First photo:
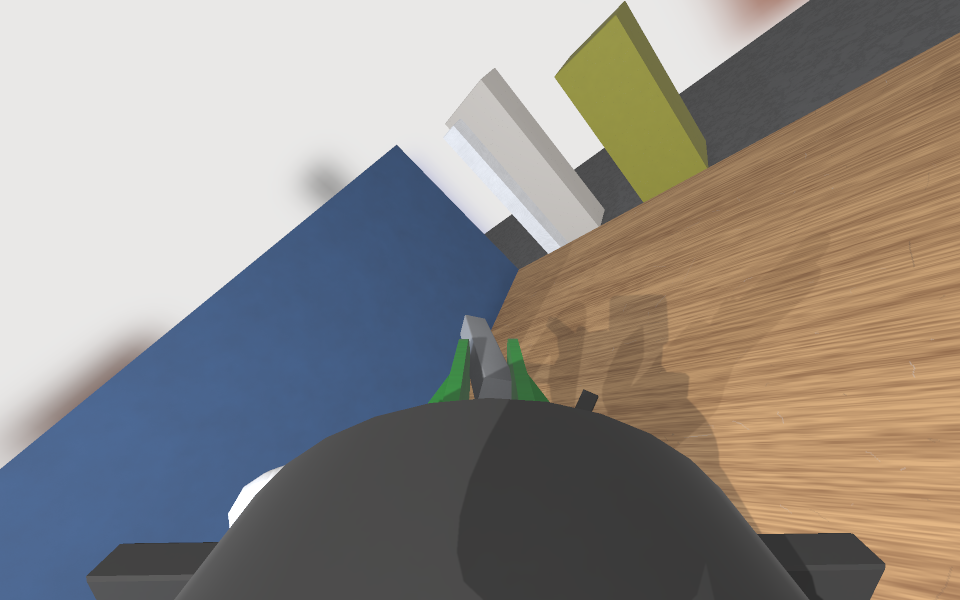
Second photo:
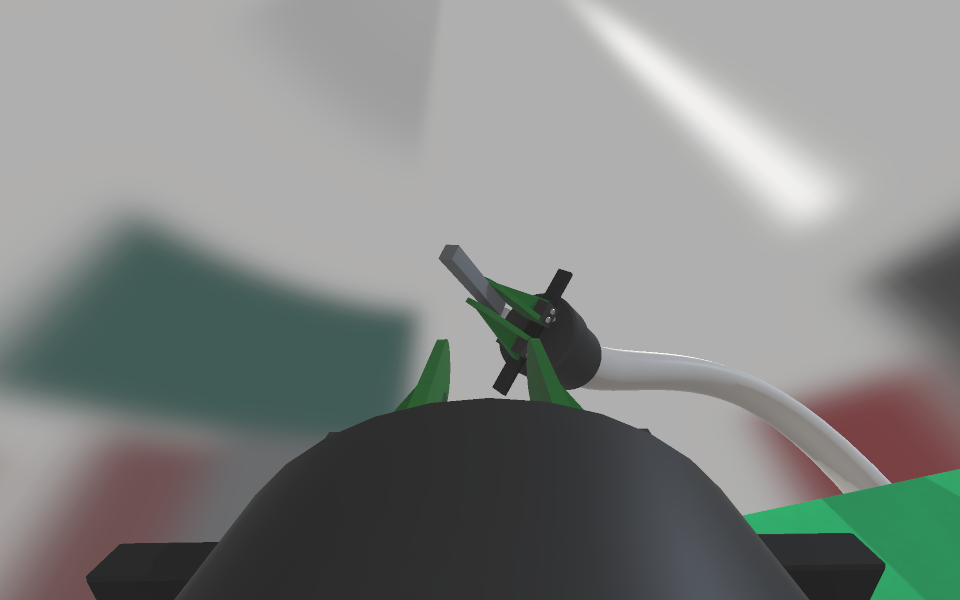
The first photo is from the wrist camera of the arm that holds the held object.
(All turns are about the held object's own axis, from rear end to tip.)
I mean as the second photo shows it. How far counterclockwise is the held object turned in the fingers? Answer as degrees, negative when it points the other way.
+15
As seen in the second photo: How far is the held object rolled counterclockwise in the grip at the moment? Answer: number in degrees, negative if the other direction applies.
+15
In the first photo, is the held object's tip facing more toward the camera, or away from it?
away
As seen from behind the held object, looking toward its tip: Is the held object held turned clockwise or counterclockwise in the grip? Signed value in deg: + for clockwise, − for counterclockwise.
+15
